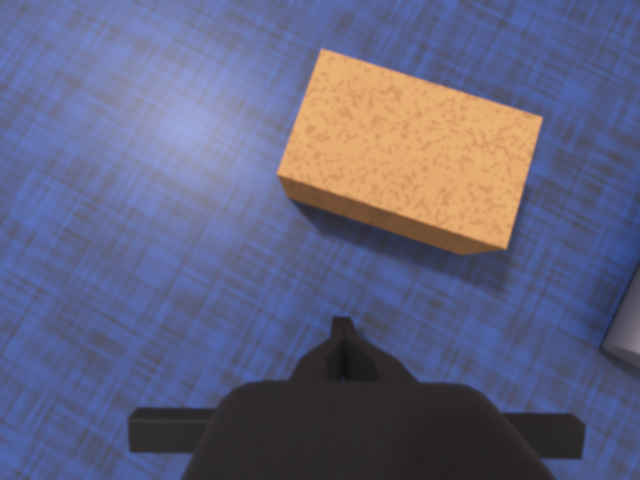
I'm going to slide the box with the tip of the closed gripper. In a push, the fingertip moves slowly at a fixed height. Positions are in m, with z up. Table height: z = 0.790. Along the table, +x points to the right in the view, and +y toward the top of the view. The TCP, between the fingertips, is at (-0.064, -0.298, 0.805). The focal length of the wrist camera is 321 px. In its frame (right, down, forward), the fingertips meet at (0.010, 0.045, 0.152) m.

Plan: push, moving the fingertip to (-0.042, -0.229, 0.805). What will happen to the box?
It slides along with almost no turn.

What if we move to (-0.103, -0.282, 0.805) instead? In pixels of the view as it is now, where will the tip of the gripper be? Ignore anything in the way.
(258, 302)
